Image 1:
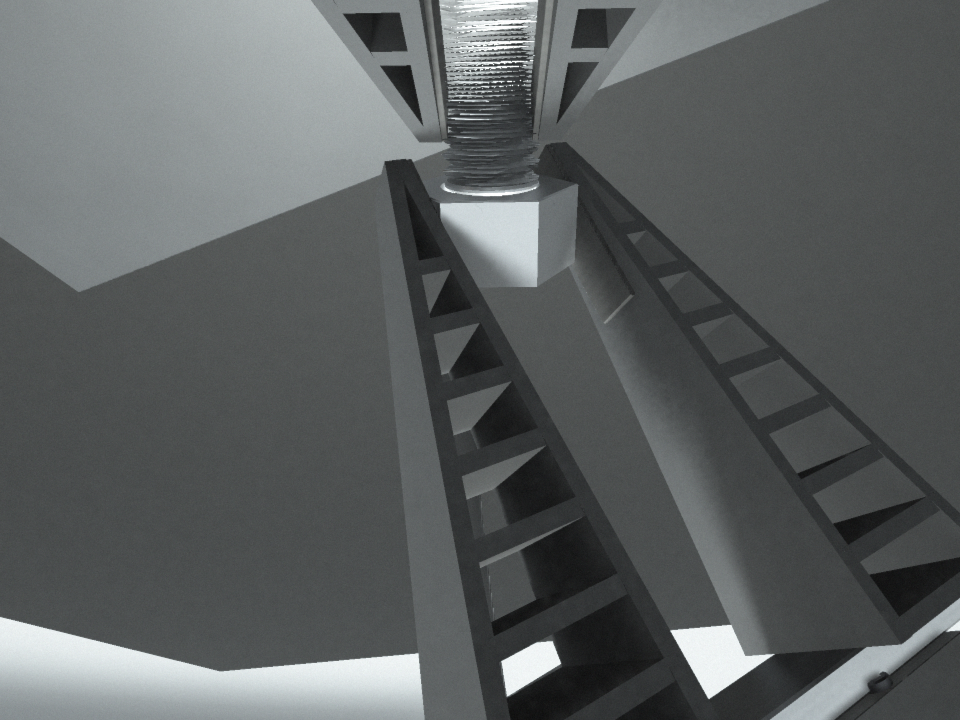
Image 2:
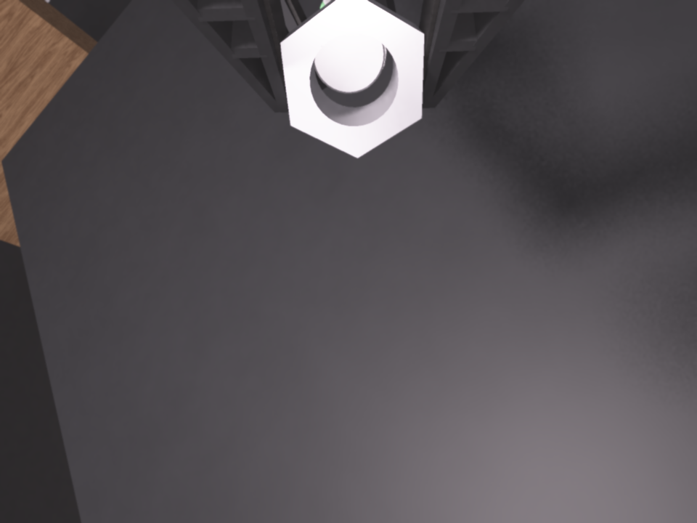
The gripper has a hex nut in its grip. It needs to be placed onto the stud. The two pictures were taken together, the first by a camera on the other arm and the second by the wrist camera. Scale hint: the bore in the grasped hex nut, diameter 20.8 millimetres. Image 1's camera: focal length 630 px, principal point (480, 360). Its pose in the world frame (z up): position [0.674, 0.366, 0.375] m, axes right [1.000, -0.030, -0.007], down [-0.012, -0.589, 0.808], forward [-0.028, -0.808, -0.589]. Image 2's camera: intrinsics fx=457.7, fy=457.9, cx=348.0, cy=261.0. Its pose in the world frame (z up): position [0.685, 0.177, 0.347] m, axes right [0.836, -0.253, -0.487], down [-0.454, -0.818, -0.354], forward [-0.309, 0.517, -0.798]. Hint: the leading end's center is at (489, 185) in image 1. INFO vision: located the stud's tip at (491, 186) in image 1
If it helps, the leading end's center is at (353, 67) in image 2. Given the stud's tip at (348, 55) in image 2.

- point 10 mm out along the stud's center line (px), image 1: (492, 234)
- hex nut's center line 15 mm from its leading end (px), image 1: (490, 254)
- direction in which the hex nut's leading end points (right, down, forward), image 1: [-0.02, -0.90, -0.44]
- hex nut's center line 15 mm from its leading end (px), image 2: (353, 80)
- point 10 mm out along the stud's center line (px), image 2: (348, 63)
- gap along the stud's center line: 0.02 cm
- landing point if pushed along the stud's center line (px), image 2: (353, 67)
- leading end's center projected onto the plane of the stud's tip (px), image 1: (489, 183)

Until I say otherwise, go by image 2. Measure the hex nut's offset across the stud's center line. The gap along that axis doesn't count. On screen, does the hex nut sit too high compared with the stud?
No

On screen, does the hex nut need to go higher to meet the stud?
Yes

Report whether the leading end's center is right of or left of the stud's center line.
right

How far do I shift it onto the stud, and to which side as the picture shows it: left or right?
1.4 mm to the left

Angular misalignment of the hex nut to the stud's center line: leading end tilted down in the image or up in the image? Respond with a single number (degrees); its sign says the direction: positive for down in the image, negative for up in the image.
0

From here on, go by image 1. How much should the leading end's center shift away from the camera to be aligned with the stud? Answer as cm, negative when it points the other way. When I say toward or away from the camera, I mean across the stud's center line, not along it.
-0.31
